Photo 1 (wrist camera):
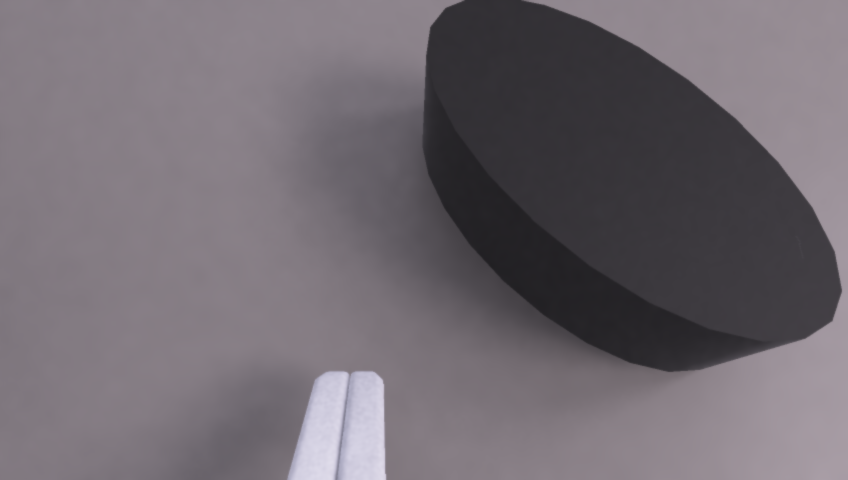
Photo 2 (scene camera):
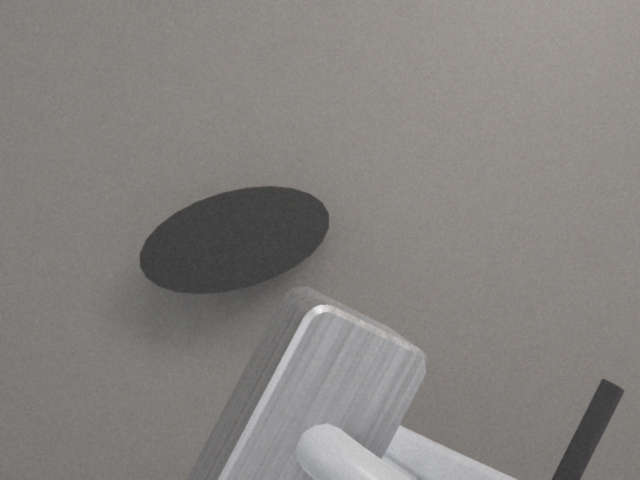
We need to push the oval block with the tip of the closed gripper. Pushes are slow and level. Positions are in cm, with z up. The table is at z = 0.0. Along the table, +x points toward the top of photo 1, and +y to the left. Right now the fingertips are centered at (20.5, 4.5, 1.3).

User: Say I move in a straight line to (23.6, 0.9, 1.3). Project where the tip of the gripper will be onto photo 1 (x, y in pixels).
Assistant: (550, 218)

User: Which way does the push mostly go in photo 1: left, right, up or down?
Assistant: right

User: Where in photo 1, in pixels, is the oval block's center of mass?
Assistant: (588, 188)

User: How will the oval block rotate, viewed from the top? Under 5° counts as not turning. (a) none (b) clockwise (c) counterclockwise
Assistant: a

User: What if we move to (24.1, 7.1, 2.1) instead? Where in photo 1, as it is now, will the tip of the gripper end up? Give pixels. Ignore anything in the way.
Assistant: (212, 170)

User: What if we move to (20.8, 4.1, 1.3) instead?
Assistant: (377, 367)
